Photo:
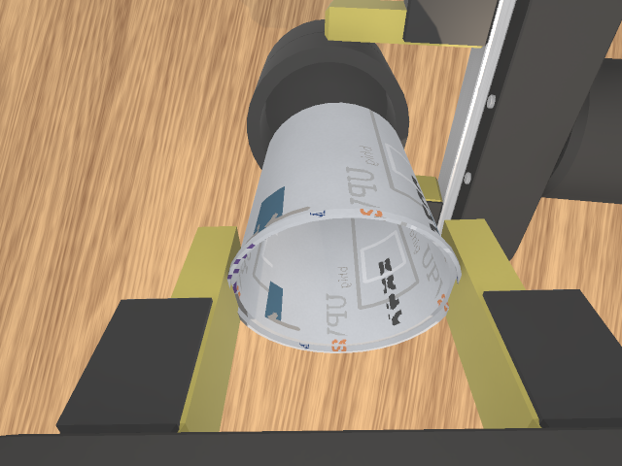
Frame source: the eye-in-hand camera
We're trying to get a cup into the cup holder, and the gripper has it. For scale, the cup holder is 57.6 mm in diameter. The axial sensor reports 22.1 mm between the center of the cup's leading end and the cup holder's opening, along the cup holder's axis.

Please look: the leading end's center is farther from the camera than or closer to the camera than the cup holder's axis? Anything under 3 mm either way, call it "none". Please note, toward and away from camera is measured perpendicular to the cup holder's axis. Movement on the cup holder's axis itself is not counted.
farther
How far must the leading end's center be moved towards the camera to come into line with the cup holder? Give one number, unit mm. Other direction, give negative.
3.8
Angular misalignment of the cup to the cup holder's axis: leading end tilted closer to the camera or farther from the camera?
closer
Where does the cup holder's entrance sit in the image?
x=327, y=133
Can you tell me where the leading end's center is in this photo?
x=334, y=166
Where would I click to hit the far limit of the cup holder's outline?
x=332, y=190
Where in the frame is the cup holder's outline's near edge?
x=322, y=62
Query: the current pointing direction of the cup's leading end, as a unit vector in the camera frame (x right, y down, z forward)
[0.00, -0.72, 0.70]
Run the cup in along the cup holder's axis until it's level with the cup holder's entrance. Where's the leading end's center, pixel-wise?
x=332, y=141
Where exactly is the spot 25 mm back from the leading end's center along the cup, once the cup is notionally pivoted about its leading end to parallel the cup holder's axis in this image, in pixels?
x=337, y=202
